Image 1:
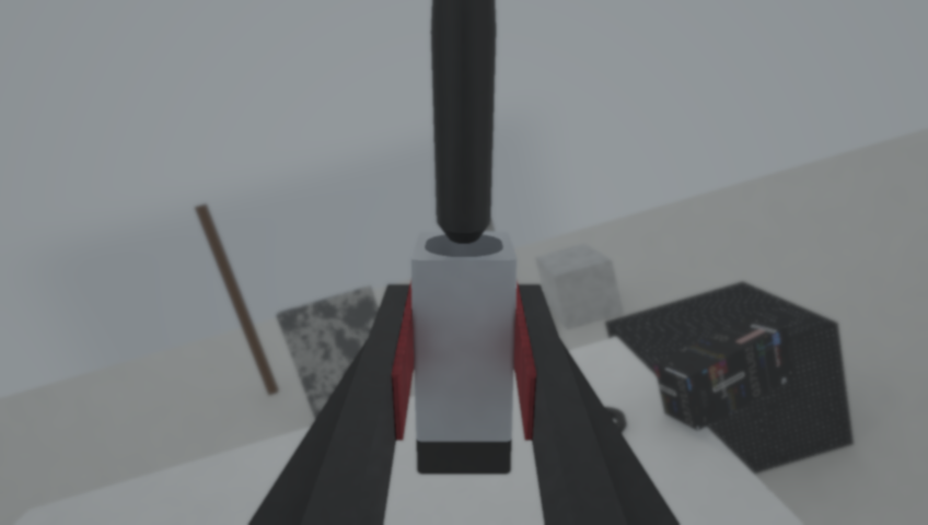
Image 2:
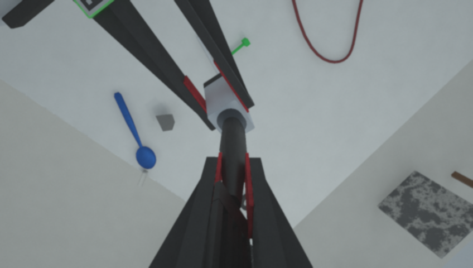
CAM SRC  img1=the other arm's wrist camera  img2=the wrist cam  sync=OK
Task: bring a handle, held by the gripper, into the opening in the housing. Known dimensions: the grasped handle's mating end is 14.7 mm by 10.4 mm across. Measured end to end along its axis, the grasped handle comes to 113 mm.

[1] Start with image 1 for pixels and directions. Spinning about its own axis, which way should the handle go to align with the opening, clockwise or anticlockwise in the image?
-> It should go anticlockwise.
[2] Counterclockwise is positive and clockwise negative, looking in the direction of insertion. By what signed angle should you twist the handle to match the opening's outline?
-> +3°
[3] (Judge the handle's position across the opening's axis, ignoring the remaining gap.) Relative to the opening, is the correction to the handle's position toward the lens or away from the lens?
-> Toward the lens
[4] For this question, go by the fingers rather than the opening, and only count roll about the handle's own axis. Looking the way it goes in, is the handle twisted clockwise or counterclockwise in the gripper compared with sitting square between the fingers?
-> It's twisted counterclockwise in the gripper.
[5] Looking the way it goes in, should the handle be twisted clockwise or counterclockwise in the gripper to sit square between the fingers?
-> It should be twisted clockwise in the gripper.
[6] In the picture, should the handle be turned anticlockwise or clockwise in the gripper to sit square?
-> clockwise
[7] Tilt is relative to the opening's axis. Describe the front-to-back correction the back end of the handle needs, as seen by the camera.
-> Leaning away from the camera
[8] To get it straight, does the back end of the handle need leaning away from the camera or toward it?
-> Away from the camera
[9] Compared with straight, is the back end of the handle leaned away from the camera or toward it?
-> Toward the camera
